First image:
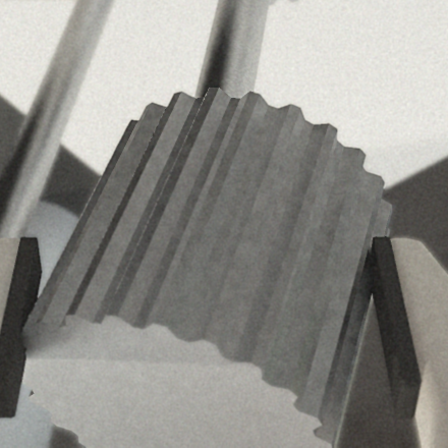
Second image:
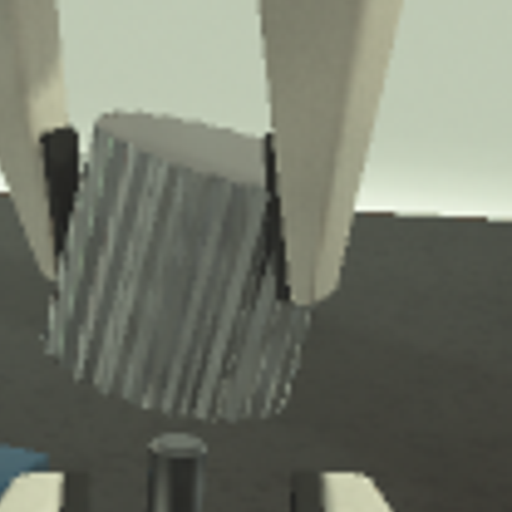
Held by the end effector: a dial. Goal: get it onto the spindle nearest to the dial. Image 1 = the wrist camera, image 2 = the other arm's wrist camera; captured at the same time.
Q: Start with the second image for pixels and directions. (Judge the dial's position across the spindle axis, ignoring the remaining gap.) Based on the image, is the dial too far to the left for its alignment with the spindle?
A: Yes

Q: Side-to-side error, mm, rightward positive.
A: -1.9 mm

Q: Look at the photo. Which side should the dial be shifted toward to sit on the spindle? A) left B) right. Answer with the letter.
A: B

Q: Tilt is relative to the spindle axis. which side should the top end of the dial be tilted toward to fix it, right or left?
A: left

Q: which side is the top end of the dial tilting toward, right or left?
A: right

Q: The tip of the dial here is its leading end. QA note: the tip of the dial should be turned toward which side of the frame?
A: Right

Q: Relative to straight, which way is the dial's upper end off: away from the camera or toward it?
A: Its upper end is off toward the camera.

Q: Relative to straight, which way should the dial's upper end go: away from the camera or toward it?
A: Its upper end should go away from the camera.

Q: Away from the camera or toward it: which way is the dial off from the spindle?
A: away
